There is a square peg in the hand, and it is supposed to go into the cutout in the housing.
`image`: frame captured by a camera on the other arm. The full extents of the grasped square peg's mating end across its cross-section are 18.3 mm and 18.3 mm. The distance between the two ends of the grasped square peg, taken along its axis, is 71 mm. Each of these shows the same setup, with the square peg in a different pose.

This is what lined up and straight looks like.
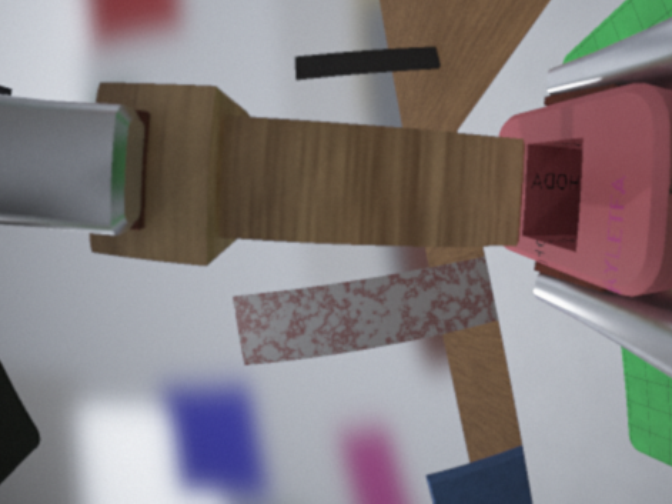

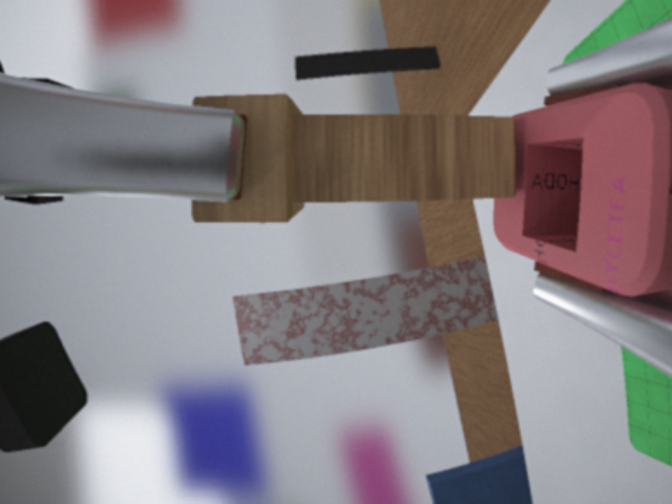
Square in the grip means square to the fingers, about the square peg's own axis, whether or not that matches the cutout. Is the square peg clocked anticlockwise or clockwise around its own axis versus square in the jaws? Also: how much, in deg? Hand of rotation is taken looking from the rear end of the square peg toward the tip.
0°
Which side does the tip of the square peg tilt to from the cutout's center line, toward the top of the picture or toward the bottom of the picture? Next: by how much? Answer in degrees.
4° up
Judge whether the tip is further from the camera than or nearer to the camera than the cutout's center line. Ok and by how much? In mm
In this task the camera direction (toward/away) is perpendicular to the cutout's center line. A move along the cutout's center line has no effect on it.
21 mm further
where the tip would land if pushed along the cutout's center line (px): (507, 158)

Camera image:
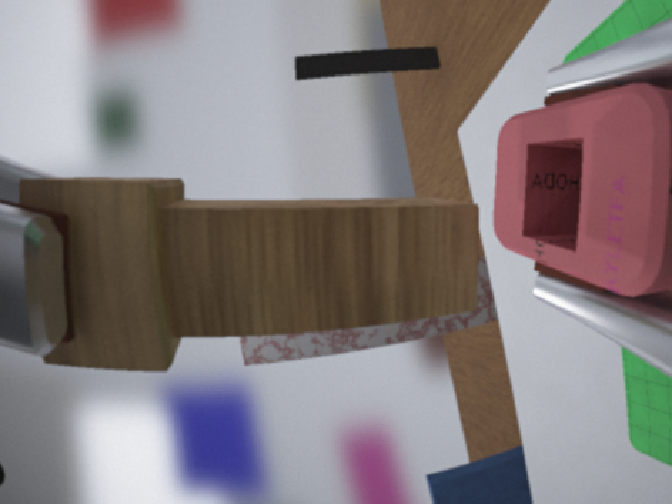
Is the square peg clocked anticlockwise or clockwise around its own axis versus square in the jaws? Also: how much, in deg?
0°
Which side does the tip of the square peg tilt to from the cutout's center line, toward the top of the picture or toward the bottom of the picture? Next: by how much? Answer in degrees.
4° up
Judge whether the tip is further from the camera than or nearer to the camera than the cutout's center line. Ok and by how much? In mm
2 mm further
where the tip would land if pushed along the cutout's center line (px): (544, 247)

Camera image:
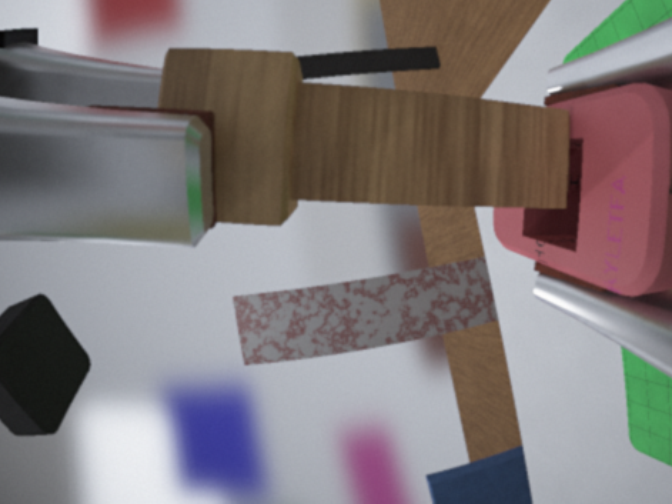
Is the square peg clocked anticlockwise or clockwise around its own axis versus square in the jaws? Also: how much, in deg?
20° anticlockwise
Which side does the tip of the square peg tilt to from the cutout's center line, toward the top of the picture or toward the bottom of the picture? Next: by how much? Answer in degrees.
0°
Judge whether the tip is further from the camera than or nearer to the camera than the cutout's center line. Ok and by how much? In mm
2 mm further
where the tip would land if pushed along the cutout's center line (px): (547, 160)

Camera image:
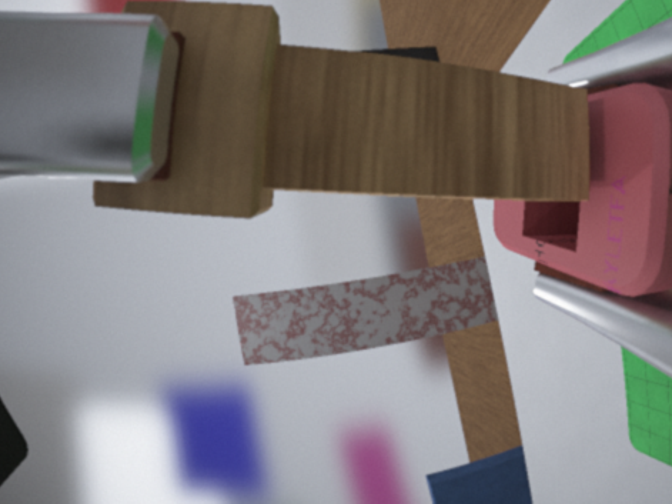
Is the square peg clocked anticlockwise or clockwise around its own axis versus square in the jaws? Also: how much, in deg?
4° anticlockwise
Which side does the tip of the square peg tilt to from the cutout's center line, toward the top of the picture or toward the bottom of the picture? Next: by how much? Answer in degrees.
0°
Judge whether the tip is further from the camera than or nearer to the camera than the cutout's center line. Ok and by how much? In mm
8 mm nearer
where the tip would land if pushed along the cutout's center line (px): (574, 151)

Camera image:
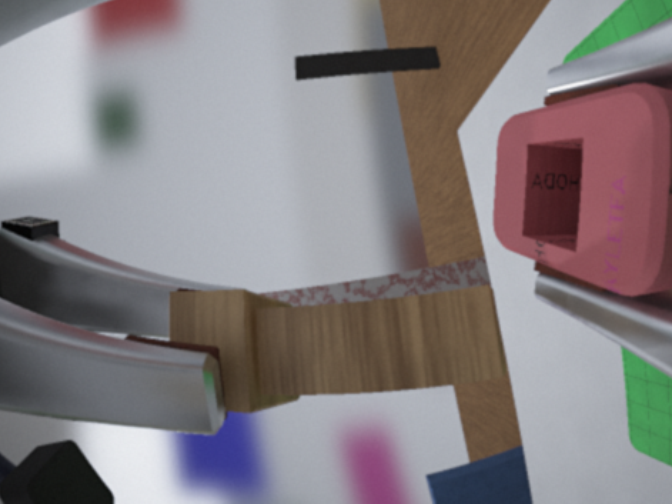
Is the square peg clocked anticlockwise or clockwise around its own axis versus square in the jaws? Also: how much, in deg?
27° anticlockwise
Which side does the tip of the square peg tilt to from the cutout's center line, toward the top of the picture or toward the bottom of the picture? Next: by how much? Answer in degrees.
7° up
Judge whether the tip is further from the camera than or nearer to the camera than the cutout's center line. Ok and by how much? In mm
10 mm further
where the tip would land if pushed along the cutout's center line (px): (529, 327)

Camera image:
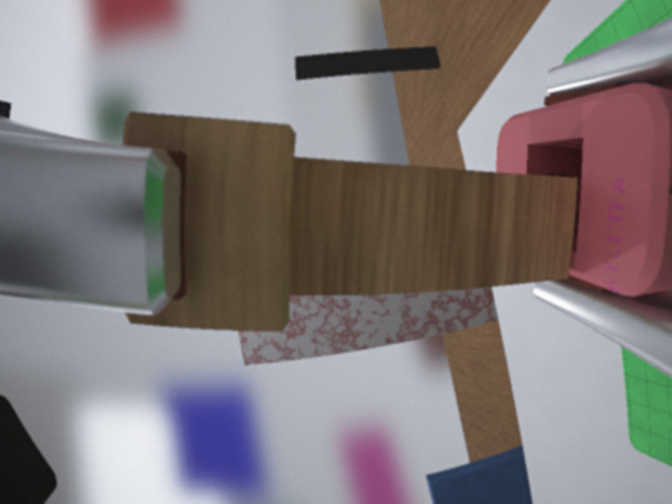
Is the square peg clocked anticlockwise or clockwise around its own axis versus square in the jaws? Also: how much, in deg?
0°
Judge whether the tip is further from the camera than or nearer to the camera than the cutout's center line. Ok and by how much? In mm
1 mm nearer
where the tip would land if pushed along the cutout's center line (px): (551, 223)

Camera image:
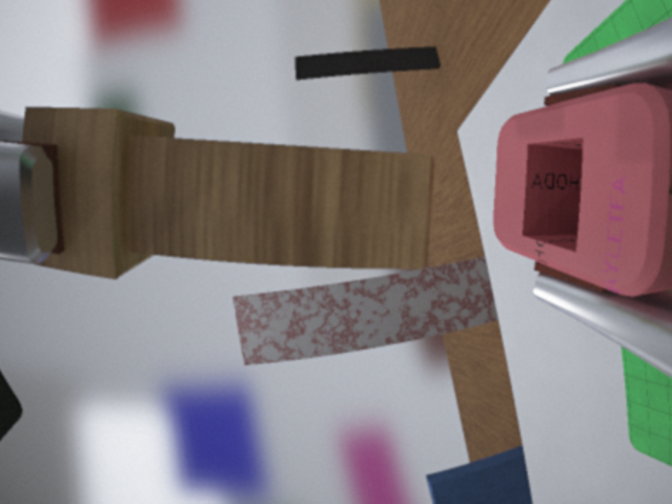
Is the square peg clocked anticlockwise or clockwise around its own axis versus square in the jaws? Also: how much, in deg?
6° anticlockwise
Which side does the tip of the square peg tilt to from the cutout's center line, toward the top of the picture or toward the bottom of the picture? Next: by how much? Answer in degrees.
0°
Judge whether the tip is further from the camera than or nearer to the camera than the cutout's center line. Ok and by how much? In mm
1 mm further
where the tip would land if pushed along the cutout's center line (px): (548, 209)
